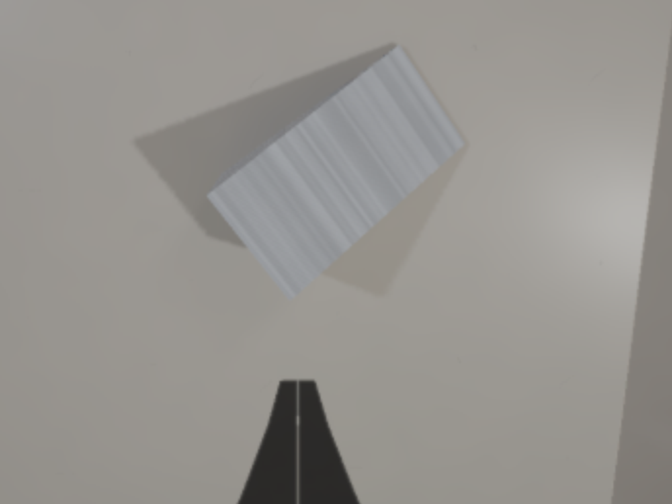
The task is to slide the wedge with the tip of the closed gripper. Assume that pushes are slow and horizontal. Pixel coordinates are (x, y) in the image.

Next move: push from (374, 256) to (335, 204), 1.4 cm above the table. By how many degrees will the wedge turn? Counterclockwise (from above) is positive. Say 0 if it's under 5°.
0
